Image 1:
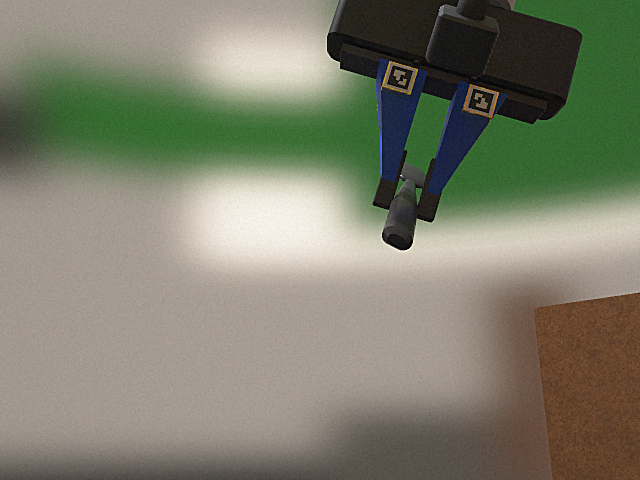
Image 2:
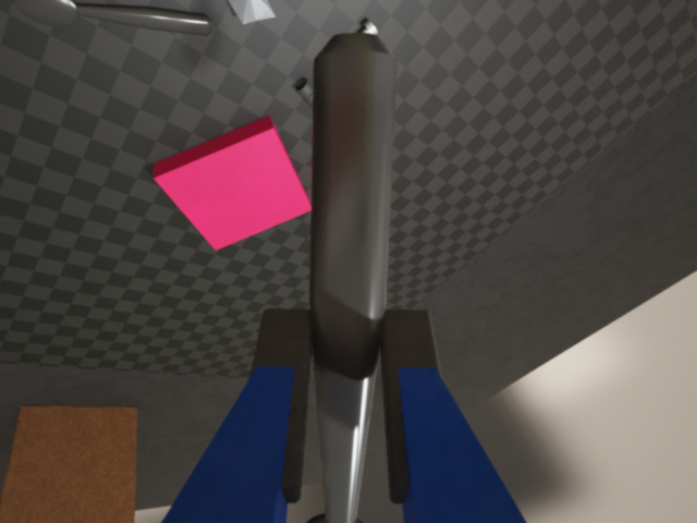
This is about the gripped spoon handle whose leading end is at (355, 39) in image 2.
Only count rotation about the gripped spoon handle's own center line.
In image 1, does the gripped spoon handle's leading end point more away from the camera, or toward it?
Toward

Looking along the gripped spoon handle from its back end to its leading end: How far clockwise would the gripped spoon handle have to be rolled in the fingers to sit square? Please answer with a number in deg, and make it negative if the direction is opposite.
+11
